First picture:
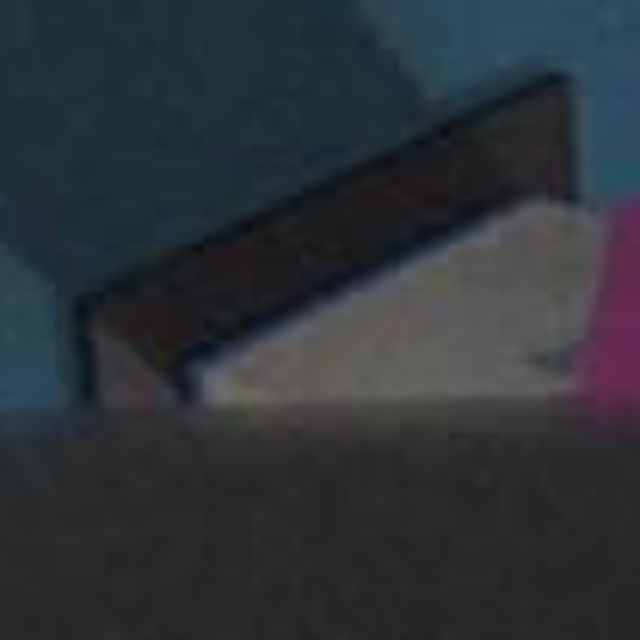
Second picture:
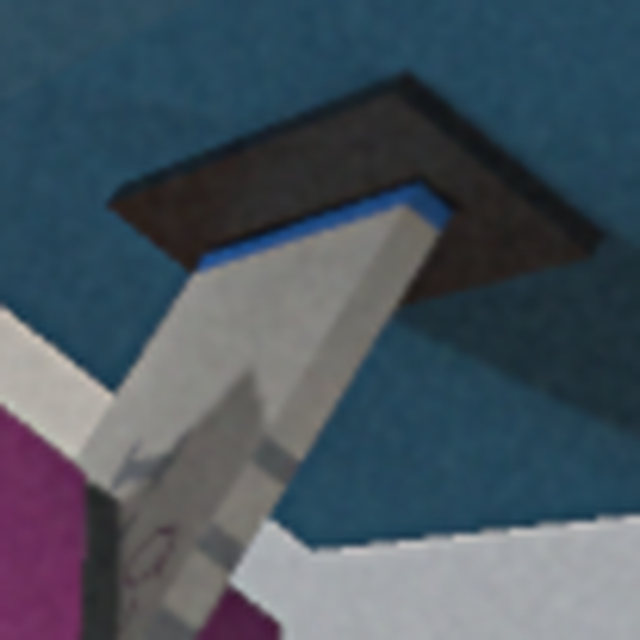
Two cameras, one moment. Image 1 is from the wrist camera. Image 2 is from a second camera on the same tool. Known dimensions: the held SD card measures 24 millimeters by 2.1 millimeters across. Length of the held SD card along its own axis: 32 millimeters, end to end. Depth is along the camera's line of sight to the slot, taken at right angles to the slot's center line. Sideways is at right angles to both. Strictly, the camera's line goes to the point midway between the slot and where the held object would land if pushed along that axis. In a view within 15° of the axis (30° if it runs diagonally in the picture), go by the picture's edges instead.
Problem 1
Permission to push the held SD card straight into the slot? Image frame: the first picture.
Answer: Yes. It's lined up and straight, so push it straight in.
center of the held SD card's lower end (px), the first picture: (364, 290)
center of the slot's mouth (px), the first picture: (359, 289)
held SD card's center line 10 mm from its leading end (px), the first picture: (504, 341)
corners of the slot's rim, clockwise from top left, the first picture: (175, 358), (519, 183), (522, 228), (179, 408)
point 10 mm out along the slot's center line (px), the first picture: (500, 339)
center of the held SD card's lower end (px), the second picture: (322, 232)
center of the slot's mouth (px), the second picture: (326, 229)
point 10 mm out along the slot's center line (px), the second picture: (225, 390)
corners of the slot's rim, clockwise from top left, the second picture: (206, 246), (422, 174), (465, 209), (244, 277)
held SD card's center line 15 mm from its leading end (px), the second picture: (168, 477)
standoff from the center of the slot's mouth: 0 mm
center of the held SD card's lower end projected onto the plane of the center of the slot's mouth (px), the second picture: (324, 228)
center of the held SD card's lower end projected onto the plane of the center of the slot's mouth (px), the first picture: (361, 289)
